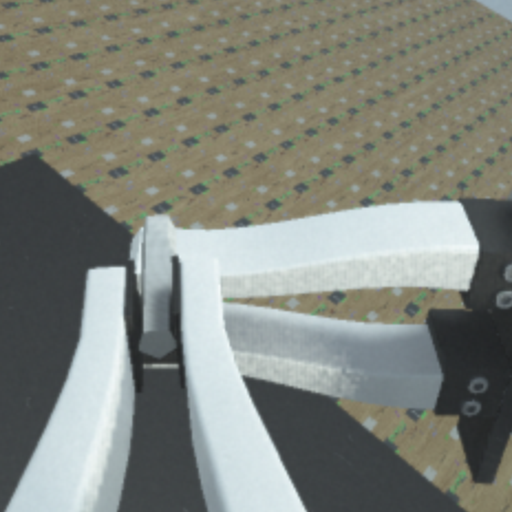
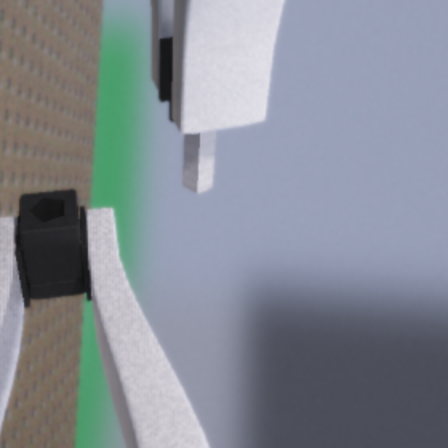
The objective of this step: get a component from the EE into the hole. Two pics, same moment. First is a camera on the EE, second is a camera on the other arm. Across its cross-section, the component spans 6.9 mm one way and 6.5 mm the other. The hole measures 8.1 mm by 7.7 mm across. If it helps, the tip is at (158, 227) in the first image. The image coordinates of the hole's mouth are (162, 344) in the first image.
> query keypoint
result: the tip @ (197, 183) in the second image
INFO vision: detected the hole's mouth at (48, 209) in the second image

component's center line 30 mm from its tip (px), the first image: (157, 332)
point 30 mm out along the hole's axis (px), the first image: (166, 455)
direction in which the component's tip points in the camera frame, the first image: [-0.11, -0.51, 0.85]
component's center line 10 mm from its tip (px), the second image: (198, 148)
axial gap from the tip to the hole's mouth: 1.7 mm
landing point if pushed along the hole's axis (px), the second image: (196, 189)
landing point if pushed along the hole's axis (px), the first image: (158, 222)
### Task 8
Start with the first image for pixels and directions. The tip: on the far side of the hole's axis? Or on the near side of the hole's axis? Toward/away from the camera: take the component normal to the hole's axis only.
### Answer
near side
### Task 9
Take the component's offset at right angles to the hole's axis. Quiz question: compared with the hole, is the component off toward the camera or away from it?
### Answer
Toward it
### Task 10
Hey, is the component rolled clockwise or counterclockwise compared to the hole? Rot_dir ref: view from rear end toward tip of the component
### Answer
counterclockwise
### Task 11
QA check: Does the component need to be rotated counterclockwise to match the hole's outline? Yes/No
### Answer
No
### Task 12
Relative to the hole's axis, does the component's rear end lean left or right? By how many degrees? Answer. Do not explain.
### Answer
left, 2°
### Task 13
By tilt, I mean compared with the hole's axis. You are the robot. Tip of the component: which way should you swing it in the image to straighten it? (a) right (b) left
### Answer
b
